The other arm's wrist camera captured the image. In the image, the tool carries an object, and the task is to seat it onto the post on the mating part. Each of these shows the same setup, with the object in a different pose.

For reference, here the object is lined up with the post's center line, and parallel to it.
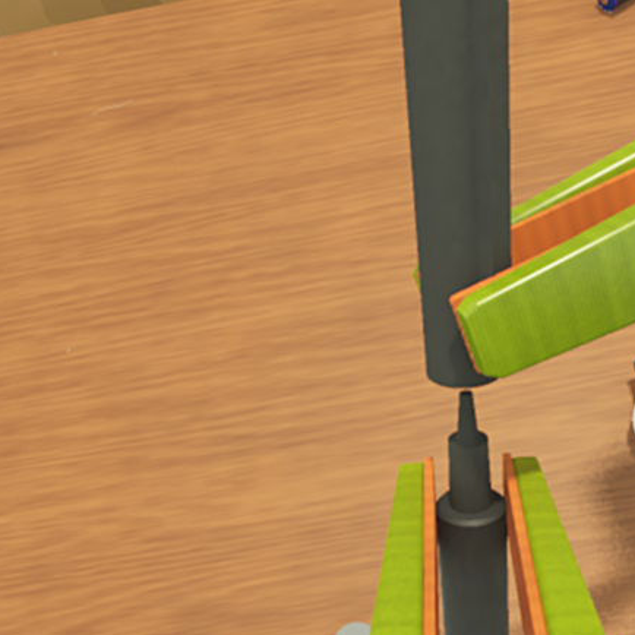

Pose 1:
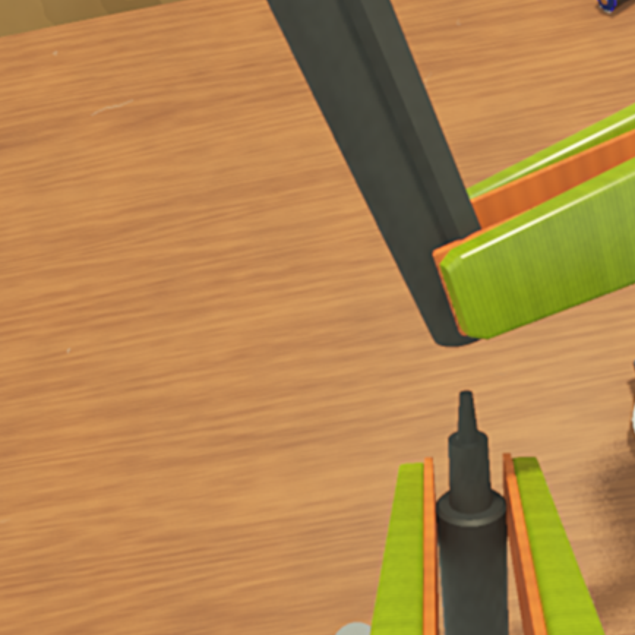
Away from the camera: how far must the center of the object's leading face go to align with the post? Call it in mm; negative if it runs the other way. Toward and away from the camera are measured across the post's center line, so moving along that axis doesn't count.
2
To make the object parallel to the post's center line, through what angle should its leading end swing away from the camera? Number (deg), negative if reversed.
-9.9
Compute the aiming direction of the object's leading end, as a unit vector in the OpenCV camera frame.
[0.38, 0.75, 0.54]

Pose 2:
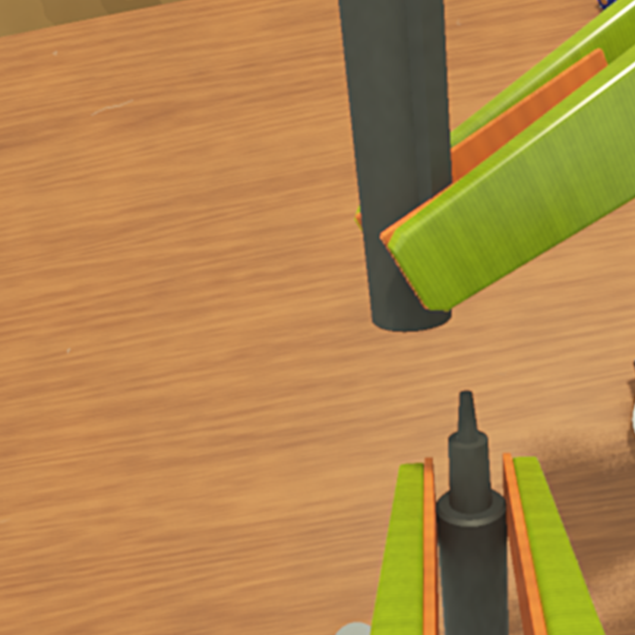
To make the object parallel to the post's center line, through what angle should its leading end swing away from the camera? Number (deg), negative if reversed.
0.0
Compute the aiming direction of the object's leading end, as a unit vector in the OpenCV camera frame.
[0.05, 0.90, 0.44]

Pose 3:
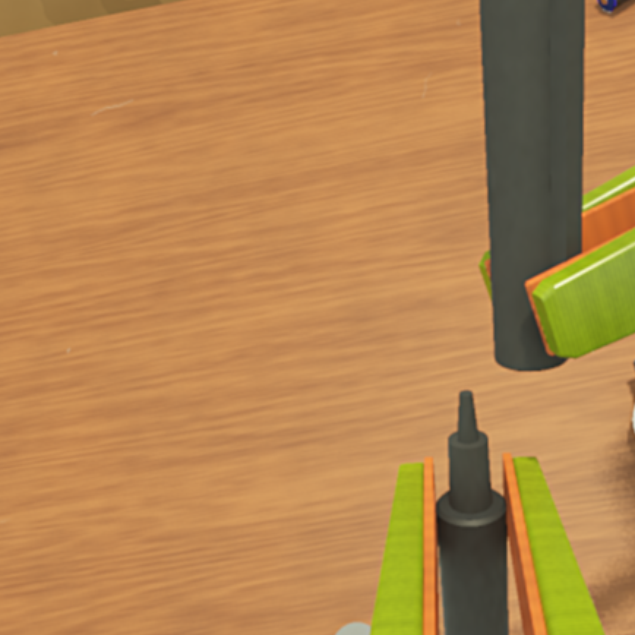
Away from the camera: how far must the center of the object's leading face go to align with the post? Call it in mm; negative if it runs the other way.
-5
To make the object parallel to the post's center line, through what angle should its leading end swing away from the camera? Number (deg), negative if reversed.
1.2
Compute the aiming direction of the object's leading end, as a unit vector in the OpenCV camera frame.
[0.07, 0.90, 0.42]

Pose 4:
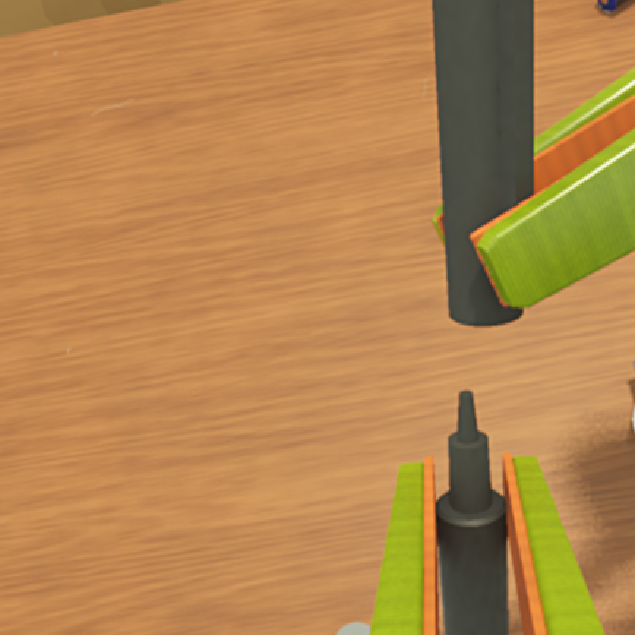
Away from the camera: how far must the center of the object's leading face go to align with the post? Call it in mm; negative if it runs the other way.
-7
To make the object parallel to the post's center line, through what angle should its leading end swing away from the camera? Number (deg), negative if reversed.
0.0
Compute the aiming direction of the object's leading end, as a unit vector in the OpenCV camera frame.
[0.05, 0.90, 0.44]

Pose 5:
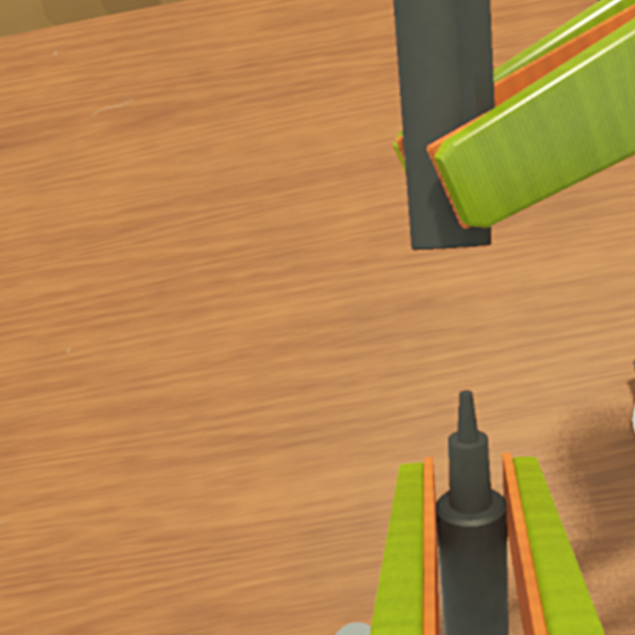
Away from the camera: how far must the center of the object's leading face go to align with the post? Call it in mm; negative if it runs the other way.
-4
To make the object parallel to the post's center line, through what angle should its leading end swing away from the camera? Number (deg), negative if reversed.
11.9
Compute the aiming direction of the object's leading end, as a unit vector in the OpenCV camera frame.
[0.06, 0.97, 0.25]

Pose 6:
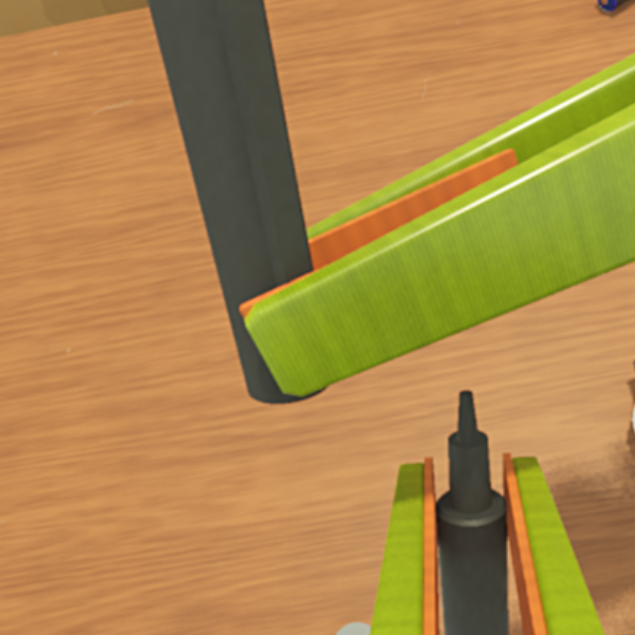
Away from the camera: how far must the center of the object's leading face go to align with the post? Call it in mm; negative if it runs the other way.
6
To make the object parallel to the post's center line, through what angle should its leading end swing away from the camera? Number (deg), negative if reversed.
-3.1
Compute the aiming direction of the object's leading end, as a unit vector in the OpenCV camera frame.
[0.08, 0.87, 0.49]

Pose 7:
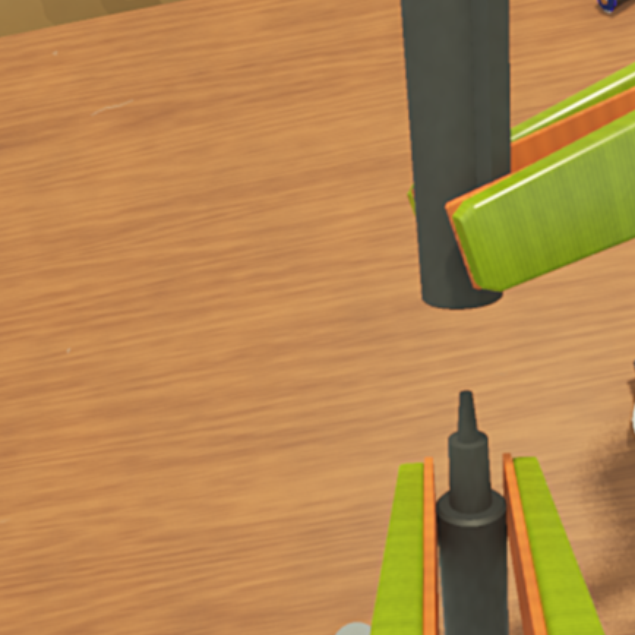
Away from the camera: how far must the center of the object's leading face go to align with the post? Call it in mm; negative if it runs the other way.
0
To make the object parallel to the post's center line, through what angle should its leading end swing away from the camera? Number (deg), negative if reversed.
0.0
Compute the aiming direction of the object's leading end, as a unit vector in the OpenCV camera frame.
[0.05, 0.90, 0.44]
